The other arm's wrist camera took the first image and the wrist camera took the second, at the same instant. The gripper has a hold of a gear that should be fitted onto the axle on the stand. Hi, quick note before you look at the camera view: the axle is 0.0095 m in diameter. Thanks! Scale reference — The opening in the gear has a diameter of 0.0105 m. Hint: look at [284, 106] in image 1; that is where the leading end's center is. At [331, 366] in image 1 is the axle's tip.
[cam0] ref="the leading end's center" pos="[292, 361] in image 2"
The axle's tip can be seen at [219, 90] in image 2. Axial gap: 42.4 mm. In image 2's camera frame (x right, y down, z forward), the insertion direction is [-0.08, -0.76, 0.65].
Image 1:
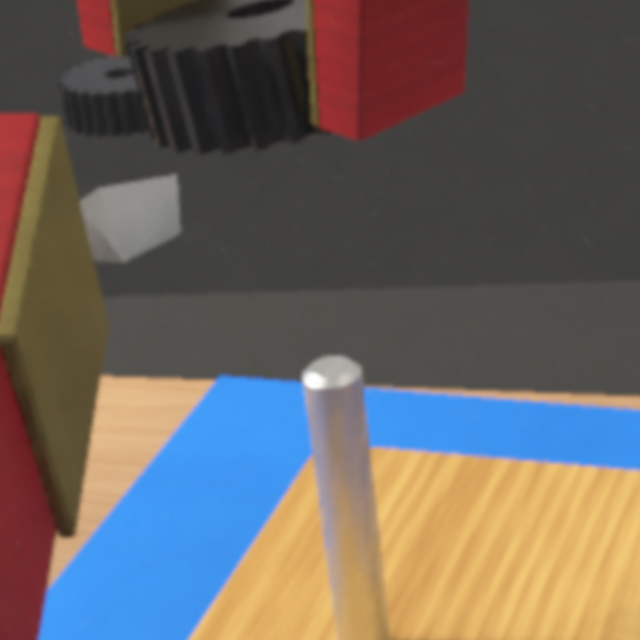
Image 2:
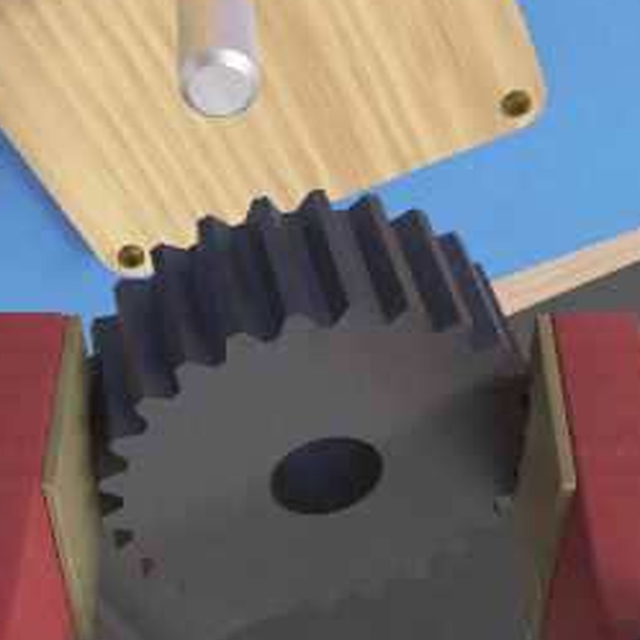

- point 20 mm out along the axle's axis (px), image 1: [317, 253]
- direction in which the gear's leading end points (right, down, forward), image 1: [0.19, 0.90, 0.39]
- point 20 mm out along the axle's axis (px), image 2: [225, 200]
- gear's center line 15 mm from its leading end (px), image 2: [325, 473]
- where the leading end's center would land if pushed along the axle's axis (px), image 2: [268, 104]
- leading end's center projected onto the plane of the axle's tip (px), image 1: [315, 352]
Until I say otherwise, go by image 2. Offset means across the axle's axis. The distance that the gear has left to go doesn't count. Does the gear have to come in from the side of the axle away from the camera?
Yes
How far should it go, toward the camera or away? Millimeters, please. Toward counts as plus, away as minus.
+2.4 mm
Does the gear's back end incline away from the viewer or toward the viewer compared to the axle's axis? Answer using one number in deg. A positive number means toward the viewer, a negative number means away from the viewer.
1.2
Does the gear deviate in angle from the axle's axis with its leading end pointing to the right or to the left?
left
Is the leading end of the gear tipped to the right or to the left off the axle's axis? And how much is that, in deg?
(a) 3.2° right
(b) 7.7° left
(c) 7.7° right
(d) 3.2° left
b
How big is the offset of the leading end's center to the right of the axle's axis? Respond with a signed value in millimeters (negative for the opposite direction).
5.6
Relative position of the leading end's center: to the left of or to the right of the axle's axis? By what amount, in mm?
right, 5.6 mm
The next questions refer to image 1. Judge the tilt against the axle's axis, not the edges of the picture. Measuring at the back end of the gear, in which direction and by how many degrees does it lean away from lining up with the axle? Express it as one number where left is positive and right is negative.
+6.2°
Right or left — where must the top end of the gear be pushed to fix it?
It must be pushed to the right.
